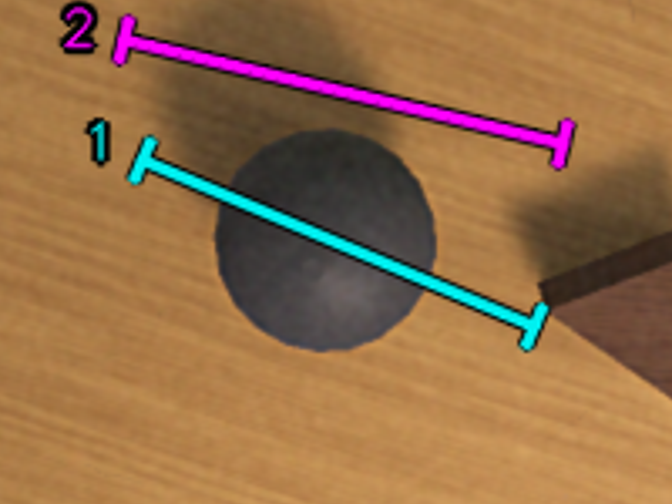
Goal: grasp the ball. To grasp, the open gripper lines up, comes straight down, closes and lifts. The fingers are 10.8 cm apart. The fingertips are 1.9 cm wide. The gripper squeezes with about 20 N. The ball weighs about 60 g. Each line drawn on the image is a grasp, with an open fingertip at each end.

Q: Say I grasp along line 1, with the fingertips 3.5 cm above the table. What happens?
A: It's held firmly, and lifts cleanly.
